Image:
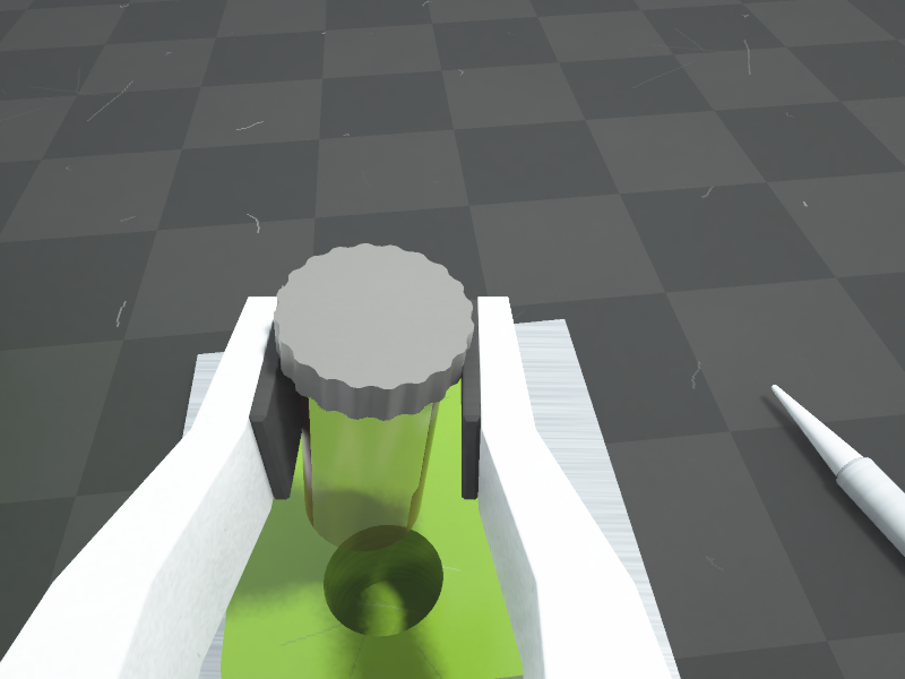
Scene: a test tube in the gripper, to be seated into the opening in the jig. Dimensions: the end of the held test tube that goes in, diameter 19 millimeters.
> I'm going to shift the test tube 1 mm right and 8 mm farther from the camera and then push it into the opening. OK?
Not yet. That move goes the wrong way. Tilt the test tube's tail end 7° left and 6° farther from the camera, pivoting on its leading end. Move the test tube 1 mm right and 8 mm closer to the camera. Then push it straight in.
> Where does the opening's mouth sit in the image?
[383, 577]
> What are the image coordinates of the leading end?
[363, 500]
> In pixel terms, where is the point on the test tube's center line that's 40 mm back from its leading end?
[373, 341]
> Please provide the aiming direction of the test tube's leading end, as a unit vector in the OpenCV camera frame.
[-0.13, 0.66, 0.74]
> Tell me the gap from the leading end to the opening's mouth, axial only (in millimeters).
12 mm
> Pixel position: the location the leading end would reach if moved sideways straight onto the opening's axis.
[376, 540]
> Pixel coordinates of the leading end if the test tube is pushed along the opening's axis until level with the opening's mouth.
[370, 538]
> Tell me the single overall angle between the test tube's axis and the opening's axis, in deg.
9°
